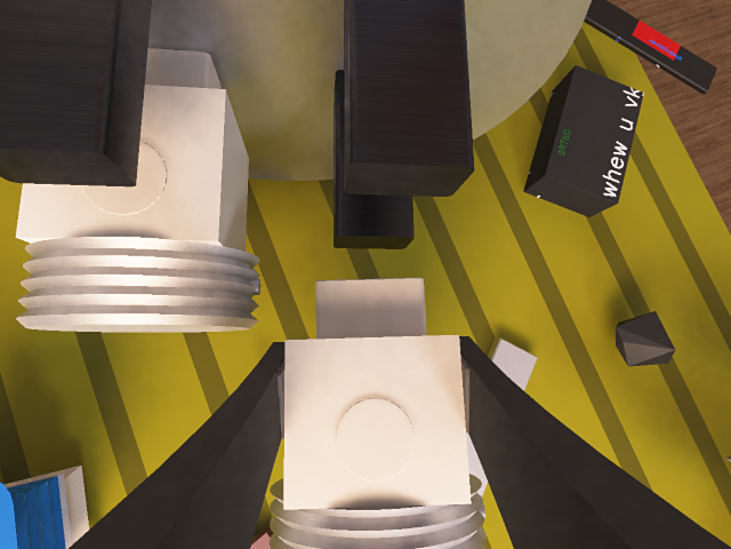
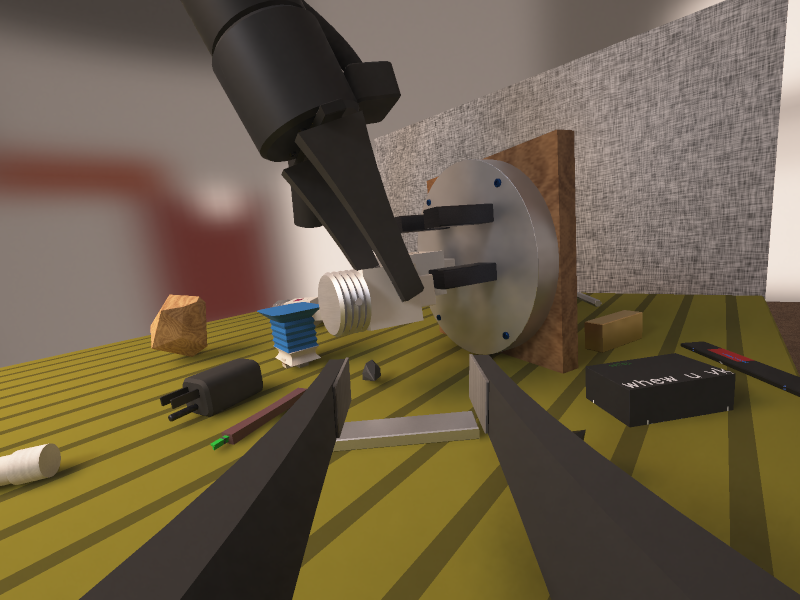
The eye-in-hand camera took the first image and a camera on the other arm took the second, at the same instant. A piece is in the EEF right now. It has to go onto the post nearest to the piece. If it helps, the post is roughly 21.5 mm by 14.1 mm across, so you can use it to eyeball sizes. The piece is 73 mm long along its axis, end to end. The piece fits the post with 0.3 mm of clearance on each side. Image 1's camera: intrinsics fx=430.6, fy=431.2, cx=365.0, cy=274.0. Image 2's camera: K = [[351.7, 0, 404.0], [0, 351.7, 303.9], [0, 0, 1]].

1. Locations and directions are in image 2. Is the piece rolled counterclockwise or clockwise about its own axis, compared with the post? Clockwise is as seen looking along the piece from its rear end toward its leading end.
counterclockwise

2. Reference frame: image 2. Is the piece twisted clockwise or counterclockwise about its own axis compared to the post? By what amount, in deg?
counterclockwise, 6.9°

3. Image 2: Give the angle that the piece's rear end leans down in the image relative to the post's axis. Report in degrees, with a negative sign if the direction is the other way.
-0.9

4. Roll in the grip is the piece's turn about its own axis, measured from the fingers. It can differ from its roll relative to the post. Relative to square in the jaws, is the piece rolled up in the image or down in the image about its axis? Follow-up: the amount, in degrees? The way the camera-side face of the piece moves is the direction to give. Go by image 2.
0.0°

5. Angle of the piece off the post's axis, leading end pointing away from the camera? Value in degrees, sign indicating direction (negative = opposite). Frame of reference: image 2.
1.0

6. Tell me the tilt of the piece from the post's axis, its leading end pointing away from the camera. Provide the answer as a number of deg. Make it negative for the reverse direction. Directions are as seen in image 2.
1.0

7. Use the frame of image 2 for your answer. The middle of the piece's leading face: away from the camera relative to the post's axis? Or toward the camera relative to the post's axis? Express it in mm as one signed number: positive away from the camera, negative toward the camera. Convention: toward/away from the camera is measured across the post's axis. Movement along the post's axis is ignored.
1.1

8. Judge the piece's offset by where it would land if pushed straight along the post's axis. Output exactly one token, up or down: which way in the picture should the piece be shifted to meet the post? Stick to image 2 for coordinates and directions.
up

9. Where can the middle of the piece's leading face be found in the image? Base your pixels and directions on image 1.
[369, 285]

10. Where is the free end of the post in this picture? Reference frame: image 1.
[372, 242]

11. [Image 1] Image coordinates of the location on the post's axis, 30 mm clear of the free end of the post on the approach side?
[374, 350]

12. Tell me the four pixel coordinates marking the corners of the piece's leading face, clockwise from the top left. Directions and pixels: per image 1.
[315, 280], [424, 277], [415, 289], [323, 292]

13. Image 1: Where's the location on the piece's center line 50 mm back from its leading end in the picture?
[375, 467]

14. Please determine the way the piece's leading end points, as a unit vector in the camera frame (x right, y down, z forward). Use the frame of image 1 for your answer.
[-0.03, -0.98, 0.19]

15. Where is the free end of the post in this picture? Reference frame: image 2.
[436, 279]

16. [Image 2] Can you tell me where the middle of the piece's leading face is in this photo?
[424, 290]

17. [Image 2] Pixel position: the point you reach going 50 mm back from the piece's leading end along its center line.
[360, 300]

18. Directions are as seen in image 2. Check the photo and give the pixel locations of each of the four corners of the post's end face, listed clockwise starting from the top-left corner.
[428, 269], [443, 270], [445, 289], [430, 287]

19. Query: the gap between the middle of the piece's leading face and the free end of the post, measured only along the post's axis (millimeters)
11.2 mm

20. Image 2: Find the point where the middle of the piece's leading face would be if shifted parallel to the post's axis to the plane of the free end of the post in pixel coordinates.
[437, 288]

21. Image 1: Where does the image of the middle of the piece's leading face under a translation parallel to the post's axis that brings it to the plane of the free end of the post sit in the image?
[369, 248]

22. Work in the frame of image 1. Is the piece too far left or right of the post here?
left

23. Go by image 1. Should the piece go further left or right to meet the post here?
right
